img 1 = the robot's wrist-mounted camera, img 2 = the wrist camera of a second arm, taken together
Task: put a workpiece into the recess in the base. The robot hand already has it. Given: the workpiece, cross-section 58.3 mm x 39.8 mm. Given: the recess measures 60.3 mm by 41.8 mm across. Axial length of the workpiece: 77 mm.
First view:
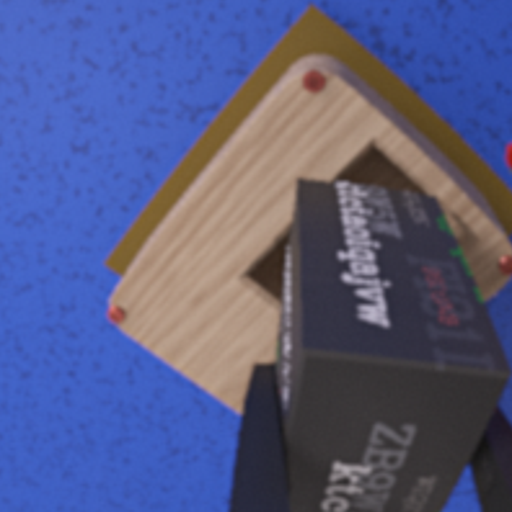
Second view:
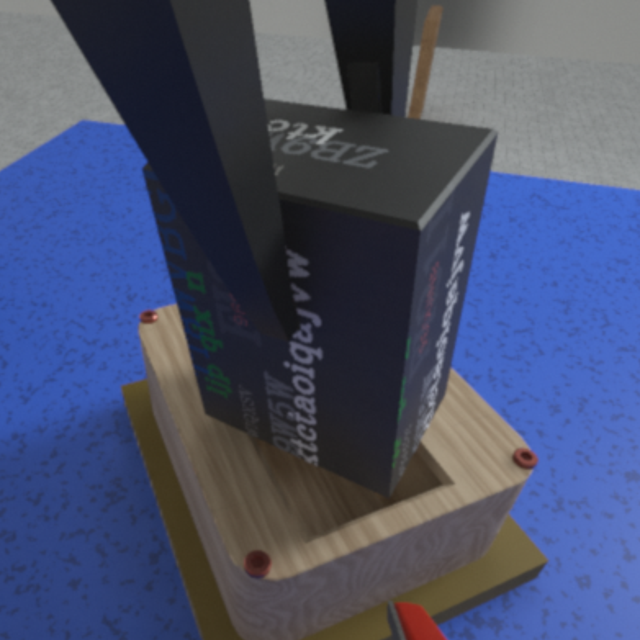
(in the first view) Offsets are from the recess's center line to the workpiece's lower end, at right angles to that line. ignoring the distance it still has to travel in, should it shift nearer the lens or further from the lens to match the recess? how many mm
nearer the lens, 1.7 mm
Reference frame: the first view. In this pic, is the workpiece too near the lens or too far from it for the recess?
Too far
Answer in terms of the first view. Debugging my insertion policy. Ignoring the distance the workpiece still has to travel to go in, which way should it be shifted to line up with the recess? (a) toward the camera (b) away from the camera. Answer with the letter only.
a
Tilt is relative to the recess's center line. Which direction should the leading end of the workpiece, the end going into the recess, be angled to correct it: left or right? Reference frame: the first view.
right
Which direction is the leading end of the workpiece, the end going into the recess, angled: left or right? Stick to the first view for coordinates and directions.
left
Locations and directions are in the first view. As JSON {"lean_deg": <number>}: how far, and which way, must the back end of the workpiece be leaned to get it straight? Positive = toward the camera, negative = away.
{"lean_deg": 5}
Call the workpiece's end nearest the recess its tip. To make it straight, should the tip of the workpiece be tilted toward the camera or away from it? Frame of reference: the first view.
The tip should be tilted 5° away from the camera.
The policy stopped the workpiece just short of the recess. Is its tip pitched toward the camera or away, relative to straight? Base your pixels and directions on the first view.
Its tip is pitched toward the camera.
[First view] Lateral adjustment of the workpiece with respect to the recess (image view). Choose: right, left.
Right
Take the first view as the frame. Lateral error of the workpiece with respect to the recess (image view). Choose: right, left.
Left
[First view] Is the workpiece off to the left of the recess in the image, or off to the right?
It's off to the left.
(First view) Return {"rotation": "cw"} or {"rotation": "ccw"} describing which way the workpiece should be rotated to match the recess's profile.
{"rotation": "cw"}
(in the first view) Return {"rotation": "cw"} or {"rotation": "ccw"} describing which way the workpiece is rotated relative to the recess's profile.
{"rotation": "ccw"}
